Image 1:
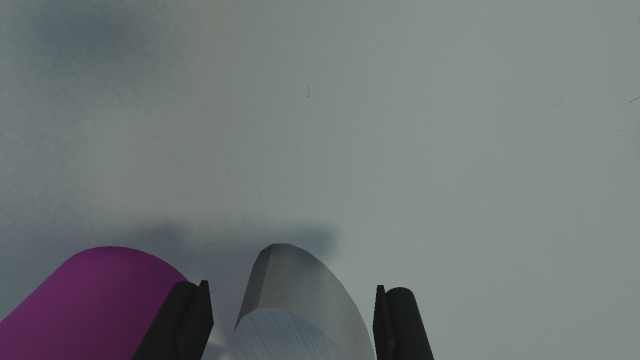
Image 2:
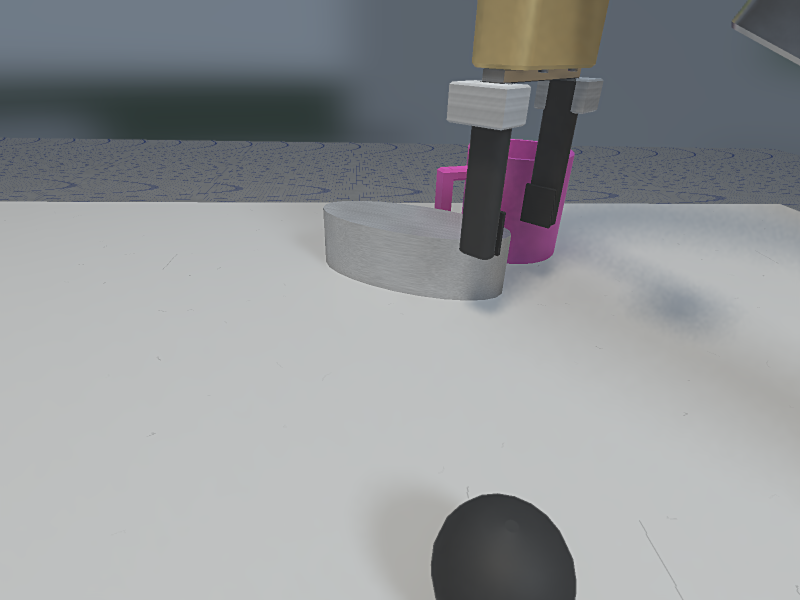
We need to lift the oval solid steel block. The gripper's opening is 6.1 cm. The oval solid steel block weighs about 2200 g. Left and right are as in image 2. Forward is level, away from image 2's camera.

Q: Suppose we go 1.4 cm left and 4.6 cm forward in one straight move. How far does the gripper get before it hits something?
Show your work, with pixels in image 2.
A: Path of the gripper's tip: (510, 236) to (477, 211)
Height above the table: 4.9 cm to 4.9 cm
After 3.2 cm, a finger hits the mug at (517, 169).
Answer: About 3.2 cm
